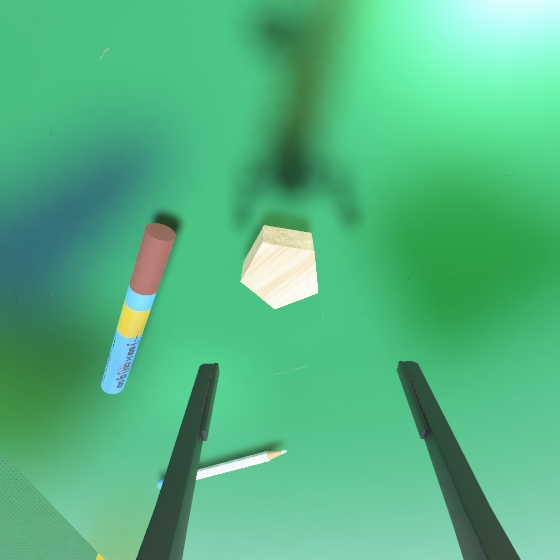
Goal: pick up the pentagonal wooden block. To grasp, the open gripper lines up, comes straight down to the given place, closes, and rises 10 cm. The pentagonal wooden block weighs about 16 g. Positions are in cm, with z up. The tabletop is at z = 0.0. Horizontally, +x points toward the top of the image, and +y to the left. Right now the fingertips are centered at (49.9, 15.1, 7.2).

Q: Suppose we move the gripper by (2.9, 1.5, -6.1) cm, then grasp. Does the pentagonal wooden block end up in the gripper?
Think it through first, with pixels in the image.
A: Open fingertips: (202, 242) and (348, 240)
Their height above the table: 1.0 cm
Way in: clear.
The fingers overlap it by 1.1 cm from their tips.
Width at the pads: 3.0 cm
Once gripped, the pads press on it about 20° from head-on.
Weight: about 16 g
Center of mass: (282, 266), 1.6 cm horizontally from the middle of where it's gripped
The pads can hold that.
Answer: Yes.
